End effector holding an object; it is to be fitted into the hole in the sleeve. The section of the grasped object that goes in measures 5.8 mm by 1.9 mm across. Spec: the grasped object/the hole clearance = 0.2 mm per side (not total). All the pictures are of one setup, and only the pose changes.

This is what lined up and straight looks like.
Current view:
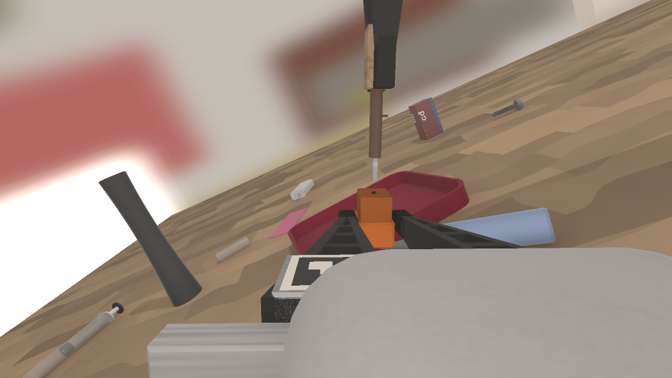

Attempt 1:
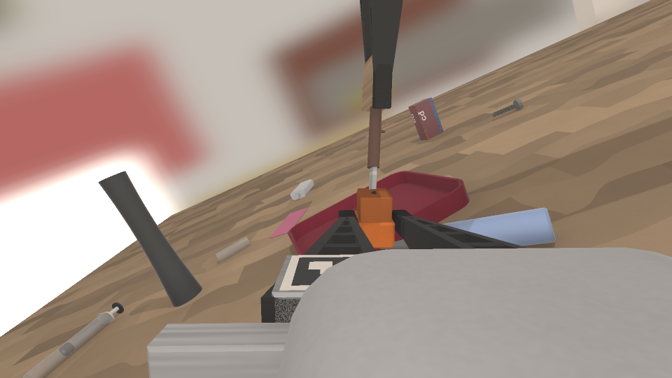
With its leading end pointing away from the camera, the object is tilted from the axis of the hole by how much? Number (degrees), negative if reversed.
-20.6
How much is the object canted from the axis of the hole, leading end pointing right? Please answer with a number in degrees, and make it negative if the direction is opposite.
-1.2
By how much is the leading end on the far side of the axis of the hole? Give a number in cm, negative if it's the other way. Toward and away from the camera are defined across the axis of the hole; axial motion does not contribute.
0.19
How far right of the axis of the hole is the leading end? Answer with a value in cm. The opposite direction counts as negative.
-0.09
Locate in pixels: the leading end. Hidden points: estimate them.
(372, 189)
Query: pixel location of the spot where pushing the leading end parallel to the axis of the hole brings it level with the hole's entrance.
(372, 191)

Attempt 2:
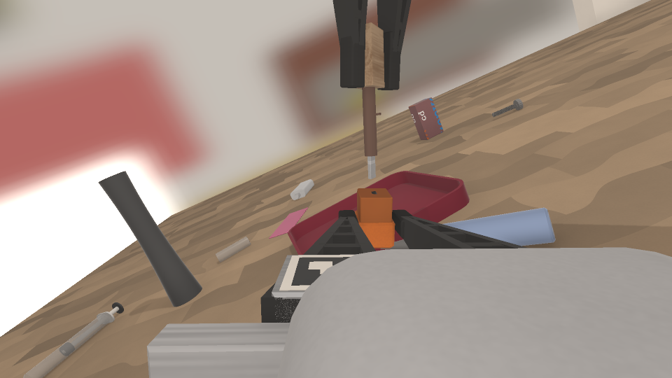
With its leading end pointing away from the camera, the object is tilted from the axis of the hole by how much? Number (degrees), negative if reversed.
-2.4
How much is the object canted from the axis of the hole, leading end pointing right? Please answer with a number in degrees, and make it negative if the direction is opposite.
3.3
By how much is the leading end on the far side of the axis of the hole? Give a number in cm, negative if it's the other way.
-0.03
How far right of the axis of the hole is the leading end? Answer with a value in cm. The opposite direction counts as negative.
-0.12
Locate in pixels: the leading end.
(371, 178)
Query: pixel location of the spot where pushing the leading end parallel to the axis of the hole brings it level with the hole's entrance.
(371, 192)

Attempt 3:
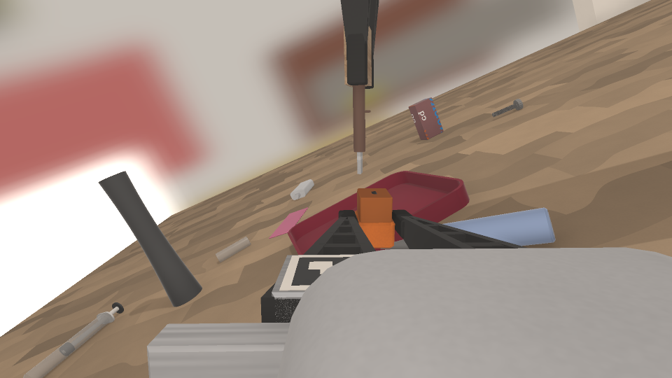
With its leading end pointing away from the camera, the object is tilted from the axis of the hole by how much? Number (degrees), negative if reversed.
-0.8
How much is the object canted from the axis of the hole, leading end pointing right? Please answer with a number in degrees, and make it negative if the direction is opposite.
1.6
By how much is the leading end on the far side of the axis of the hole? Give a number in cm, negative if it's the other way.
0.50
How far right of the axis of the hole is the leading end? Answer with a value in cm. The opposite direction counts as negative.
-0.70
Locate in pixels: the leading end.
(359, 173)
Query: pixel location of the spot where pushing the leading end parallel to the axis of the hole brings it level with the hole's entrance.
(359, 189)

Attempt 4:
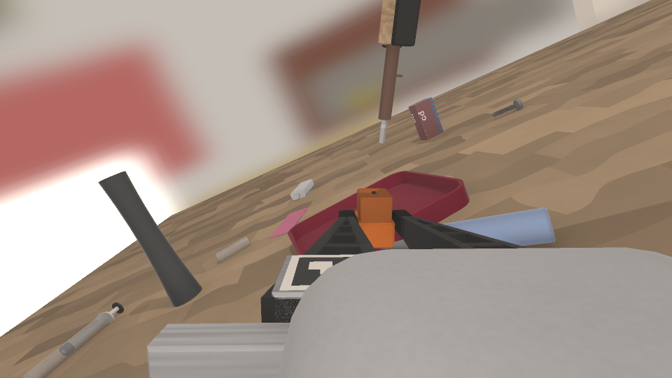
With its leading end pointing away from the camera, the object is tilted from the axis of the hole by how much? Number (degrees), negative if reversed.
7.9
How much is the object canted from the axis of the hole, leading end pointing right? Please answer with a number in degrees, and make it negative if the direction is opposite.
-4.9
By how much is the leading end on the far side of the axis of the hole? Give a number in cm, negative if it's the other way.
0.10
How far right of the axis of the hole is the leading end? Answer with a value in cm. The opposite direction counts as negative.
0.29
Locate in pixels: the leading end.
(381, 141)
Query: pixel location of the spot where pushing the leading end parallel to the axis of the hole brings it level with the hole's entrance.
(380, 192)

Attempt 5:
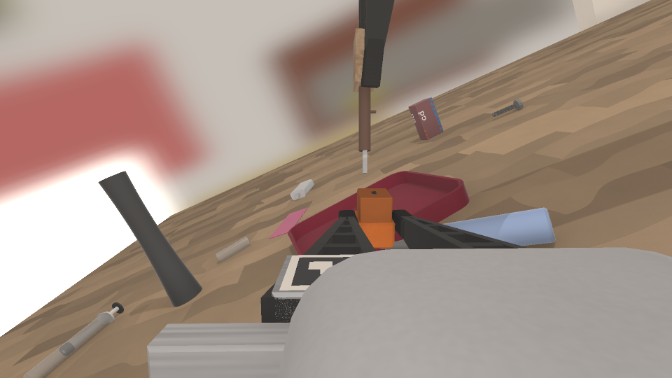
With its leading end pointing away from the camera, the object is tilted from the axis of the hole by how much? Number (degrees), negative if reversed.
-15.7
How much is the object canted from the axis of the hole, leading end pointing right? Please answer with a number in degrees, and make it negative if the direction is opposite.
1.1
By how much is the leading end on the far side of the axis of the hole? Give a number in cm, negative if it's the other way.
-0.06
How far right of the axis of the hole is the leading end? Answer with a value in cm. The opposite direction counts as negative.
-0.47
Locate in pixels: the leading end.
(364, 173)
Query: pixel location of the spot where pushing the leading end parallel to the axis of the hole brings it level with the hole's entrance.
(364, 192)

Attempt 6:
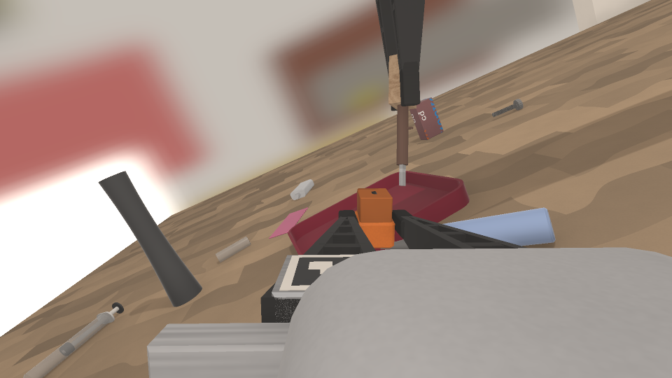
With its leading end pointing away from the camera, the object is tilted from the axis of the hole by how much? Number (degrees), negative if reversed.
-15.7
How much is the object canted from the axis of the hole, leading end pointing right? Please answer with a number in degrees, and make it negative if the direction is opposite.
1.4
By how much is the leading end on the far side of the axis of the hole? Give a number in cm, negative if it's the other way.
1.38
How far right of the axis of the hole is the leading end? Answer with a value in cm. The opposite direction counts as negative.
1.35
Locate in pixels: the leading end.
(402, 185)
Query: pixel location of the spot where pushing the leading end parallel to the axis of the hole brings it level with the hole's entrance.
(402, 187)

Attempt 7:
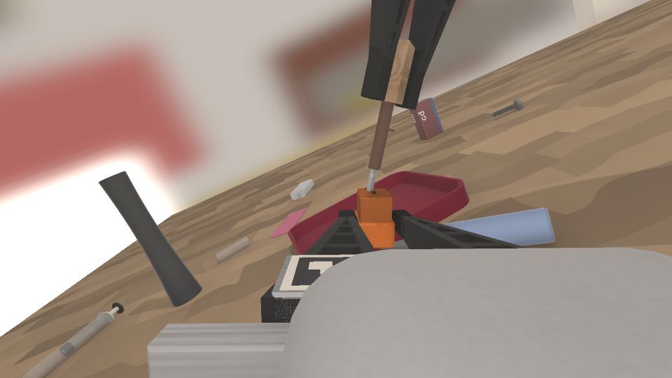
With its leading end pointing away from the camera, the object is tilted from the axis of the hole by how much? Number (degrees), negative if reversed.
0.3
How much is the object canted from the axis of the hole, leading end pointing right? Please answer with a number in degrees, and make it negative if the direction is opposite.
-10.3
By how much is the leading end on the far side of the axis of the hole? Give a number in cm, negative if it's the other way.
-0.03
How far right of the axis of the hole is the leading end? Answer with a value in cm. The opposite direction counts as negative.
-0.21
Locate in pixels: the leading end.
(369, 189)
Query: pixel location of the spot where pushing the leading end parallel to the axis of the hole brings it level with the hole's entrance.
(369, 192)
